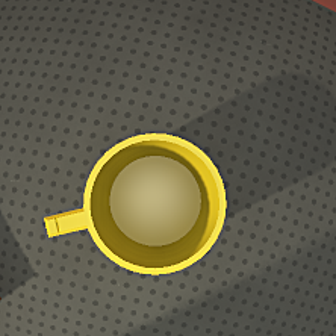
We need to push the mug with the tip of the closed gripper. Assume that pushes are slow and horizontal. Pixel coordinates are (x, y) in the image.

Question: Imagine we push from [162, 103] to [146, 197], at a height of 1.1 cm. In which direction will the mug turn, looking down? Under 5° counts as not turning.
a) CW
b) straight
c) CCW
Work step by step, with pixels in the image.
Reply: In the image, it goes mostly down.
The center of mass is at [146, 203].
The push's line passes through the center of mass.
Pushing down, through the center of mass, slides it with almost no turn.
Answer: b
